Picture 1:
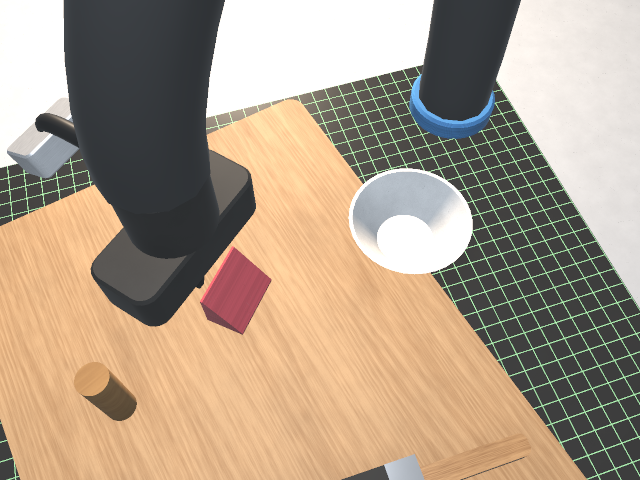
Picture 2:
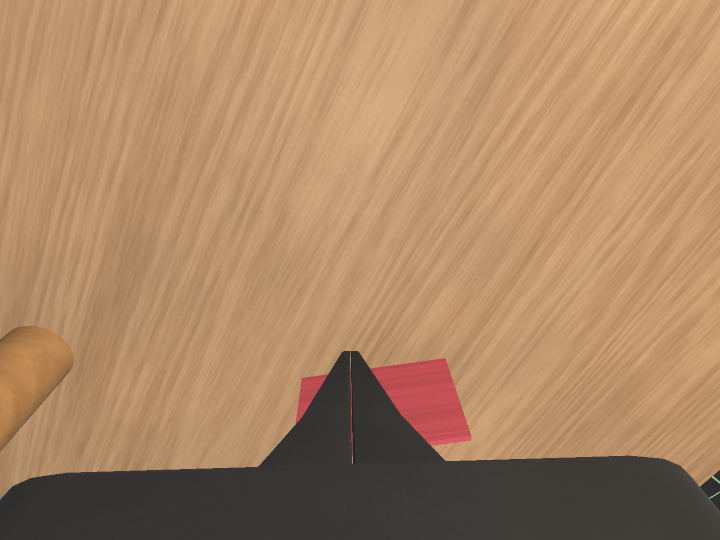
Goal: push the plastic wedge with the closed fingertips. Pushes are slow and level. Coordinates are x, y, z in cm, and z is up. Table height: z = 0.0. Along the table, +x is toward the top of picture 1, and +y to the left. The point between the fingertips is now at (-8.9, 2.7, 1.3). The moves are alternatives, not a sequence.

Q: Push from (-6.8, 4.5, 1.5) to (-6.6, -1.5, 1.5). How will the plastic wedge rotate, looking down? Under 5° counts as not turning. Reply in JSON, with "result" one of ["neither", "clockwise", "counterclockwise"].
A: {"result": "clockwise"}

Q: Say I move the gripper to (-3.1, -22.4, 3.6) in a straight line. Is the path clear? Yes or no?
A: No

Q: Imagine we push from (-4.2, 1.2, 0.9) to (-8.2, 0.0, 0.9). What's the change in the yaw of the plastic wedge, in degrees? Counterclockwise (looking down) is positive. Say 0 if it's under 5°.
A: -8

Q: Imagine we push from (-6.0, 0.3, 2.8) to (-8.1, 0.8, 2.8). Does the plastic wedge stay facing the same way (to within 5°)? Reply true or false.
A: true

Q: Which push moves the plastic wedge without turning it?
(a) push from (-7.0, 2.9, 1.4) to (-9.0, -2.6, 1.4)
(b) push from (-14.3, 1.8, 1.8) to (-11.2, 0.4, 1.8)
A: (b)

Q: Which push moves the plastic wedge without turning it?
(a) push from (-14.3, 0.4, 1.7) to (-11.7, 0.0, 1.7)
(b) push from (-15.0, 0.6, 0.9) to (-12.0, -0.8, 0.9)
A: (a)

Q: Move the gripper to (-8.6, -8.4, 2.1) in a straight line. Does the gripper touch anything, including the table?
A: Yes
